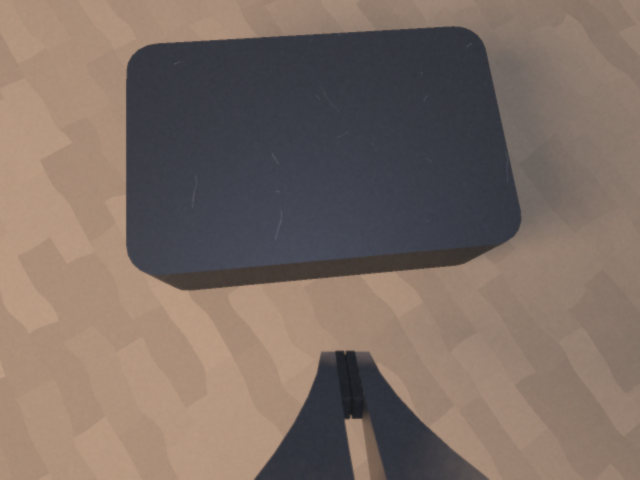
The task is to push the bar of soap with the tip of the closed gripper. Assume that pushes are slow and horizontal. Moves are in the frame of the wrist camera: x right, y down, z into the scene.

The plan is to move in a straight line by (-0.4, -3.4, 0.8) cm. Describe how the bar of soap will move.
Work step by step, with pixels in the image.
The push goes from (344, 359) to (327, 210).
In the image, it goes mostly up.
The center of mass is at (317, 162). Projected to the push's height, it's at (318, 147).
The push's line passes through the center of mass.
Pushing up, through the center of mass, slides it with almost no turn.
Answer: It slides along with almost no turn.
